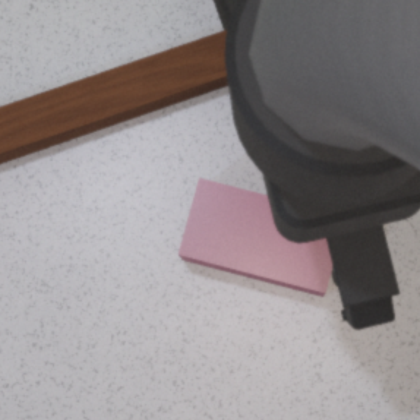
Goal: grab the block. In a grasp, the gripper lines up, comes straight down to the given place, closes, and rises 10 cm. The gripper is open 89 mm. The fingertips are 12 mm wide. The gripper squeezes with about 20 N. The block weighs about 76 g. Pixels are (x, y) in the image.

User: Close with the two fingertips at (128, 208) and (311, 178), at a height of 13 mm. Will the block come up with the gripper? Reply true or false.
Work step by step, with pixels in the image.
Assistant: Way in: clear.
The fingers overlap it by 19 mm from their tips.
They meet a corner or a slope.
That's too steep for friction to hold.
Answer: false
